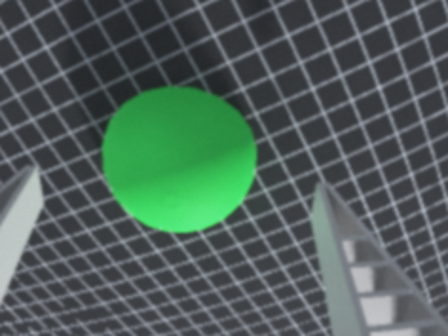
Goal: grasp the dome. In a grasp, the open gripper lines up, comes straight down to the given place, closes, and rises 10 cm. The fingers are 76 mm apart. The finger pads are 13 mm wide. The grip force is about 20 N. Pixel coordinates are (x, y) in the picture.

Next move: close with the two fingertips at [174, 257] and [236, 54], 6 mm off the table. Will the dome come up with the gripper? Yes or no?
Yes
